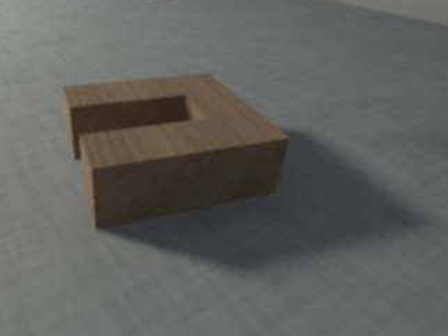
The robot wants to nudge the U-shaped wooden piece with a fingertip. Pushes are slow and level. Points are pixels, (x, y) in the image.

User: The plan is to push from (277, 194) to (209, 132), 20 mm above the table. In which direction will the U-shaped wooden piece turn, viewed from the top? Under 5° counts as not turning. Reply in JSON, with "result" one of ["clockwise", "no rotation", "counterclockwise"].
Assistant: {"result": "counterclockwise"}
